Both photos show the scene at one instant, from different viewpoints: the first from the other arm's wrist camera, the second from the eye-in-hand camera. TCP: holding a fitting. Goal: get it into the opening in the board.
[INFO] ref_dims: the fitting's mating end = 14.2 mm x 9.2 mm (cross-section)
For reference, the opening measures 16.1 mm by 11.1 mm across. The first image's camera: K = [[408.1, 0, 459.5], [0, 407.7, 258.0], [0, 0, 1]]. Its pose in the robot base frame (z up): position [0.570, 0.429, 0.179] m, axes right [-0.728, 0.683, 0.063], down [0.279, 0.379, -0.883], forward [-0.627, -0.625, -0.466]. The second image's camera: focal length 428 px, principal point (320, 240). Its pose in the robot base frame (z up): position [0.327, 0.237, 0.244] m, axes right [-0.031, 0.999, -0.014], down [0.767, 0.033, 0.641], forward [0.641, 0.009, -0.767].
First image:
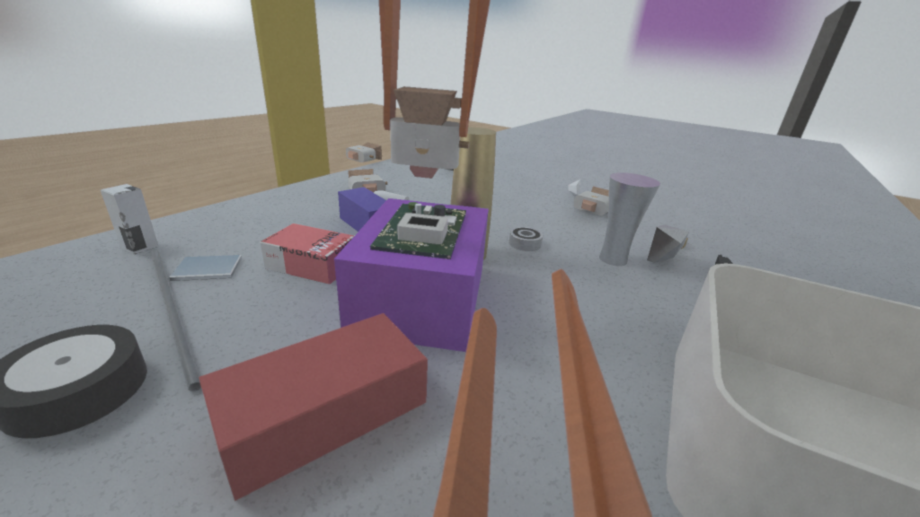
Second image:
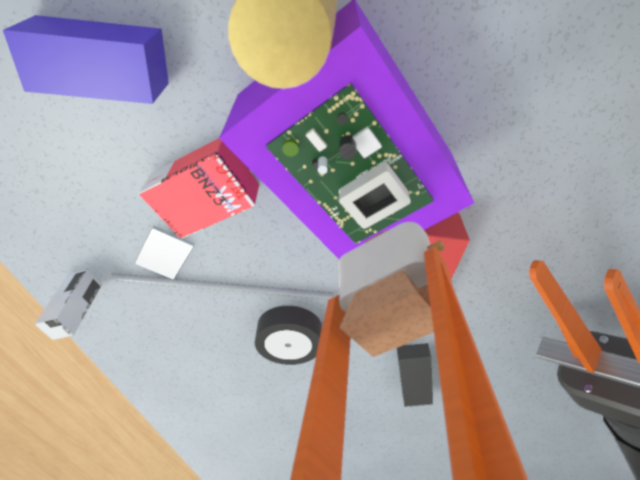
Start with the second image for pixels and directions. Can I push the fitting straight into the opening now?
Yes. It's lined up and straight, so guide it straight in.

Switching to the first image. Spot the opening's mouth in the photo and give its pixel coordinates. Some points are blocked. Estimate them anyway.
(423, 221)

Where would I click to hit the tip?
(424, 176)

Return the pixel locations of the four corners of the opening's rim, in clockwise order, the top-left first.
(412, 216), (439, 219), (435, 226), (407, 223)

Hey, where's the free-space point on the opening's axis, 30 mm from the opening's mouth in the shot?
(424, 169)

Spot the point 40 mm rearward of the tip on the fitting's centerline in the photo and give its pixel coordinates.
(426, 96)

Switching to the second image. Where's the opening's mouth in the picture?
(374, 201)

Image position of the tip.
(380, 239)

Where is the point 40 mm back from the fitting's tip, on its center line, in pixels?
(392, 319)

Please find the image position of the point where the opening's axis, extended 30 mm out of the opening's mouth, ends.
(381, 245)

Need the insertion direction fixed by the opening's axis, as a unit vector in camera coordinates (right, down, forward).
[0.01, -0.64, 0.77]

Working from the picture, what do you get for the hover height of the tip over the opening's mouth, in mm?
26 mm

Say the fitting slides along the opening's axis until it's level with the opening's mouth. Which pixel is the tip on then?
(374, 201)

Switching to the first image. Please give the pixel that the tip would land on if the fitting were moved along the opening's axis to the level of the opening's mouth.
(423, 221)

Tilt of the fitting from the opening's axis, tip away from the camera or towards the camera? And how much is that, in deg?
0 deg

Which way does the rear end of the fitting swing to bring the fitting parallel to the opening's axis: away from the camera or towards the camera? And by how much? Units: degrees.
0 deg

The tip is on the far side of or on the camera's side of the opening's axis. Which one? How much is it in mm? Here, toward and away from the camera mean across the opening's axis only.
0 mm

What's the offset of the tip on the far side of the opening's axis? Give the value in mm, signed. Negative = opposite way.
0

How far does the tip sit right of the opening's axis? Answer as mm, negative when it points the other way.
0
